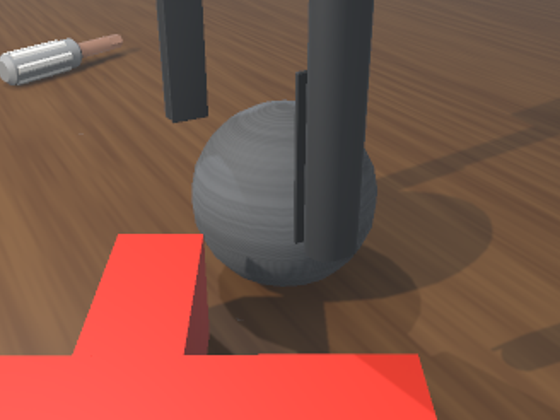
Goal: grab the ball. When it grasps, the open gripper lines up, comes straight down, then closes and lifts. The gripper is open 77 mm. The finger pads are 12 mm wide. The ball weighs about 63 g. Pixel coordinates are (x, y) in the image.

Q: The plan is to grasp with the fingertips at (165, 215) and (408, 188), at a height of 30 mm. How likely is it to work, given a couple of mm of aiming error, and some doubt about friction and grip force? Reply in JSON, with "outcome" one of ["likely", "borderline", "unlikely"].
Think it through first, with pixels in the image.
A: Way in: clear.
The fingers overlap it by 28 mm from their tips.
Width at the pads: 57 mm
Once gripped, the pads press on it about 15° from head-on.
Weight: about 63 g
Center of mass: (284, 193), 8 mm horizontally from the middle of where it's gripped
The pads can hold that.
Answer: {"outcome": "likely"}
